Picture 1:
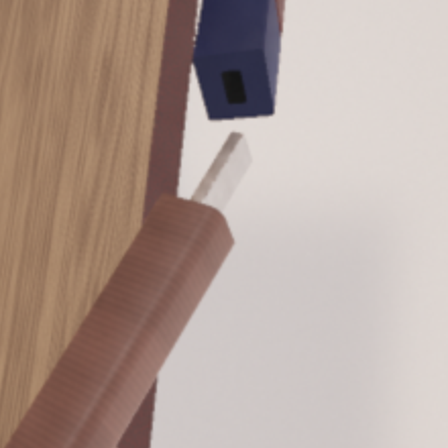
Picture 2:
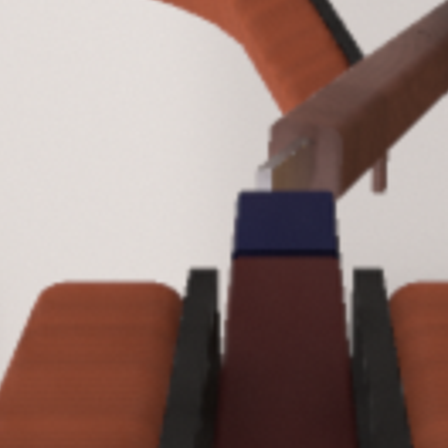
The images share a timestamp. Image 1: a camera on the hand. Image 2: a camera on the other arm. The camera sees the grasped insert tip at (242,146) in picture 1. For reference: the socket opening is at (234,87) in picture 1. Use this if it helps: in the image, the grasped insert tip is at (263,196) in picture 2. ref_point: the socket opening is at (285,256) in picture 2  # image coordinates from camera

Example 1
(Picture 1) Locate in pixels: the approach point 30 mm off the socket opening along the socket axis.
(199,356)
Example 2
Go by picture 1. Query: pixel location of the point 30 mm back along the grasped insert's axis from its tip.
(79,415)
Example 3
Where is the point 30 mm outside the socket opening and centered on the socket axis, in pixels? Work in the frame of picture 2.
(285,119)
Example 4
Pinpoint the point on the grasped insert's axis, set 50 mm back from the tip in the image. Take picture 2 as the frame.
(436,51)
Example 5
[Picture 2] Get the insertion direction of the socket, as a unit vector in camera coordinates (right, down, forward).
[0.00, 0.15, -0.99]
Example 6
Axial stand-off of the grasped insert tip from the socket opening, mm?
8 mm
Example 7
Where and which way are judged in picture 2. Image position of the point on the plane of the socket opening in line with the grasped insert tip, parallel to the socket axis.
(261,242)
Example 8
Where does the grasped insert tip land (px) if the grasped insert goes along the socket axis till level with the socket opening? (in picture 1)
(250,78)
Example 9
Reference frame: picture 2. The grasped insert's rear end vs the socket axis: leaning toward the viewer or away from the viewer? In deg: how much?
away, 1°
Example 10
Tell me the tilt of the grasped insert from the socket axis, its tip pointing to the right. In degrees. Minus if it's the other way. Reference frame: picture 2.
-22
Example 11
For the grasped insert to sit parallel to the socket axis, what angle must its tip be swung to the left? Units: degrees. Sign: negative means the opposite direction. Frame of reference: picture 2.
-22
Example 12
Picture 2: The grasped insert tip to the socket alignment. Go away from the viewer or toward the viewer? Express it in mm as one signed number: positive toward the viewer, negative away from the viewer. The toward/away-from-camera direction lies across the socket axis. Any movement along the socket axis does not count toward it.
-1
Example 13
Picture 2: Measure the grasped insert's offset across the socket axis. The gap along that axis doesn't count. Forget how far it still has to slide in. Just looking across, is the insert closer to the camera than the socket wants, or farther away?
closer
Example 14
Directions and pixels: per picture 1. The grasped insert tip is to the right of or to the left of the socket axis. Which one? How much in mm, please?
right, 1 mm
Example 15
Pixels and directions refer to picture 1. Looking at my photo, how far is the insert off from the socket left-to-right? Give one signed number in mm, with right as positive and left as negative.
+1 mm
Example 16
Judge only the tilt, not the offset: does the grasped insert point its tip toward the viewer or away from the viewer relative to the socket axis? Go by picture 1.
toward
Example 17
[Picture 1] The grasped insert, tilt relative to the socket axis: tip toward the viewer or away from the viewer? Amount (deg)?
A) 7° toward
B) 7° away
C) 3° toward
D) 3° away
A
